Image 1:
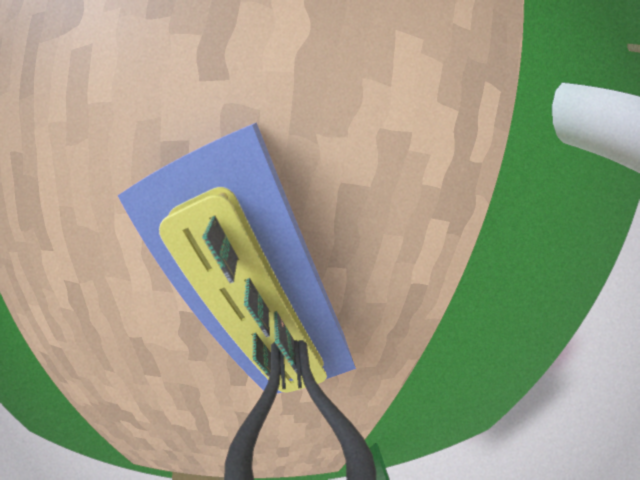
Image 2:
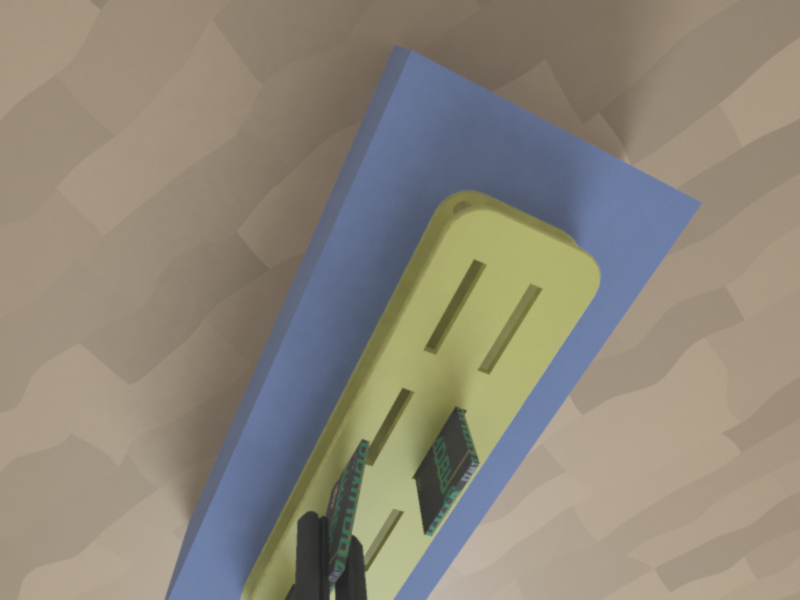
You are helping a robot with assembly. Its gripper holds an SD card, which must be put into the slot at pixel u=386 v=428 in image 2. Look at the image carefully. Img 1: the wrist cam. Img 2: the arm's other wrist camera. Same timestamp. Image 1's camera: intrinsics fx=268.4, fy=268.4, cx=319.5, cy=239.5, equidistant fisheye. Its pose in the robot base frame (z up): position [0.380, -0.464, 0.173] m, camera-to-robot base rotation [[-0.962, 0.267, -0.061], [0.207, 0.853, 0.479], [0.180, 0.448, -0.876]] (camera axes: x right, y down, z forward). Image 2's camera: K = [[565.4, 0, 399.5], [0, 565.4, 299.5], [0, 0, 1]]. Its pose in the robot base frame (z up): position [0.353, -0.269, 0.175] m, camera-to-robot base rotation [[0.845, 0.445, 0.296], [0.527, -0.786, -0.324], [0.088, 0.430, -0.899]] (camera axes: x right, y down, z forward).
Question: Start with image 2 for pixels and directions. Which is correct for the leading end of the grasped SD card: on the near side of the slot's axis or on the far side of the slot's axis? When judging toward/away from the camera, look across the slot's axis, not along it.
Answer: far side
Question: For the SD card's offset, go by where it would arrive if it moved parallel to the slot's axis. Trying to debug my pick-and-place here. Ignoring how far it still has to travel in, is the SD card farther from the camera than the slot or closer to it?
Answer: Farther
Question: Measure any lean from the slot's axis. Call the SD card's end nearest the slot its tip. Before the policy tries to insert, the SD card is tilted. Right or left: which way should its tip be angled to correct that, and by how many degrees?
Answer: Left, 11.9 degrees
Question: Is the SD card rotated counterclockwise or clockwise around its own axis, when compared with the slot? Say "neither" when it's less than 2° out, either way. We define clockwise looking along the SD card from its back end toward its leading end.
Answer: counterclockwise
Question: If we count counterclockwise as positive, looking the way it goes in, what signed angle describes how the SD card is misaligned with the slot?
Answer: 3.2°
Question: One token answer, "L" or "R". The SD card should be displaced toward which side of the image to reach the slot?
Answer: R
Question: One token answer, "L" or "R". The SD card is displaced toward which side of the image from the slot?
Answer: L
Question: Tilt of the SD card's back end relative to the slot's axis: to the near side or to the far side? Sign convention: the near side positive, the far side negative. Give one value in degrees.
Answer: -11.4
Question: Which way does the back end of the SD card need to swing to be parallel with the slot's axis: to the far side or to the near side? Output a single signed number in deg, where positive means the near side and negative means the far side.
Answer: 11.4
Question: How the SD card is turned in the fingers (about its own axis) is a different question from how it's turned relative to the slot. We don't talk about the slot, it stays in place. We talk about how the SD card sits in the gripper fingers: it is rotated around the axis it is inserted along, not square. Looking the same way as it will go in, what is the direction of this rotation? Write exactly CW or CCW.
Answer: CCW
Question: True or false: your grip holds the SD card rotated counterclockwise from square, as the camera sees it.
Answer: True
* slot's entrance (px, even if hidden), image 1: (284, 338)
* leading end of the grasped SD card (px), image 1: (284, 327)
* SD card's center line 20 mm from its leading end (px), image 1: (287, 346)
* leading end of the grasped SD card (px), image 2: (350, 466)
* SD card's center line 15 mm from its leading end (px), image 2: (338, 519)
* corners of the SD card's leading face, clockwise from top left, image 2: (362, 438), (370, 440), (339, 491), (331, 489)
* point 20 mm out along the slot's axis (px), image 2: (392, 485)
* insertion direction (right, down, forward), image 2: [-0.09, -0.43, 0.90]
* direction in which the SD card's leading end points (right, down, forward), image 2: [0.12, -0.60, 0.79]
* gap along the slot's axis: 3.3 mm
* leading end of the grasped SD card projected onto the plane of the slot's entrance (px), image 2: (349, 457)
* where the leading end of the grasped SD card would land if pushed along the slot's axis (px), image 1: (284, 323)
